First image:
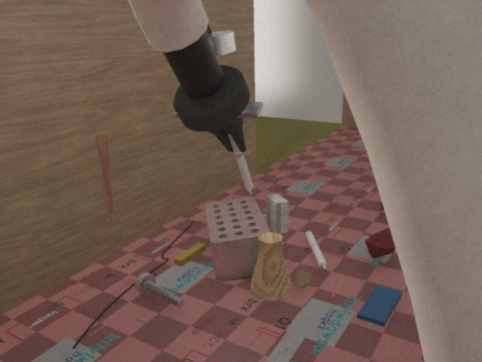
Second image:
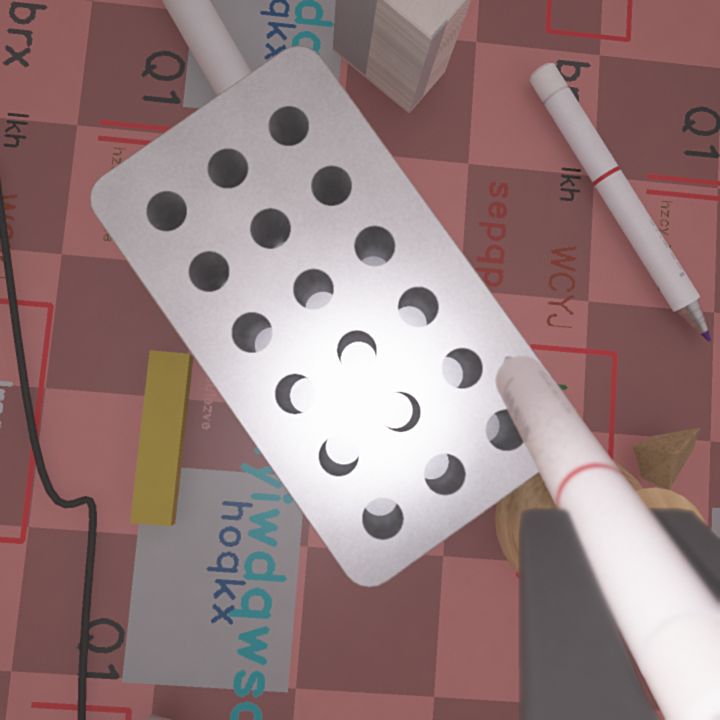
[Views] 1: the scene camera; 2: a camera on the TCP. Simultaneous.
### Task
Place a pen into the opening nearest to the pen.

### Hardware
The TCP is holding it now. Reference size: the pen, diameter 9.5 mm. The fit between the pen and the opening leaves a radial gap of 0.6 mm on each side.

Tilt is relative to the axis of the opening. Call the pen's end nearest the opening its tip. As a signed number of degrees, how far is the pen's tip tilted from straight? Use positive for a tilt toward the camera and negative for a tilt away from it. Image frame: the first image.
-18°
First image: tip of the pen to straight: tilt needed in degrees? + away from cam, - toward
-18°
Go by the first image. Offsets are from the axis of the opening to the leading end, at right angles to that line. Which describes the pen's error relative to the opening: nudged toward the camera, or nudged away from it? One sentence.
It's nudged toward the camera.
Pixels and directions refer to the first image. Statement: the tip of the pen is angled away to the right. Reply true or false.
true
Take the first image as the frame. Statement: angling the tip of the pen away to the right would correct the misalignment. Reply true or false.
false
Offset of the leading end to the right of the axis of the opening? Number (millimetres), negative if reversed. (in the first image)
4.3
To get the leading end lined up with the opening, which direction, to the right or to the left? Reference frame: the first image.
Left
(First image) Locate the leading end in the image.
x=252, y=195
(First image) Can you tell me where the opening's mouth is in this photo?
x=252, y=224
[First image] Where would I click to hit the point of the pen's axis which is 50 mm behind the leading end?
x=242, y=163
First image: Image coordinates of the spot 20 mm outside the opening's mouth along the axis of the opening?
x=250, y=209
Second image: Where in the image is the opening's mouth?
x=462, y=368
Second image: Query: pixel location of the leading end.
x=507, y=358
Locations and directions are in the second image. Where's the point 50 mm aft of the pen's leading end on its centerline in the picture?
x=566, y=454
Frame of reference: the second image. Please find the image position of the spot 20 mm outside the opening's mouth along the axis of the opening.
x=472, y=364
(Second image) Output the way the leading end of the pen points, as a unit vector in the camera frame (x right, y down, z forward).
[0.00, -0.29, 0.96]
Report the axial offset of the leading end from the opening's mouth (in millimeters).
38.6 mm
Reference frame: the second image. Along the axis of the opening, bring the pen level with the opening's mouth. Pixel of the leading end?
x=480, y=366
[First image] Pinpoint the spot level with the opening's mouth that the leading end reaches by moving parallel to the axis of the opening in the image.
x=255, y=224
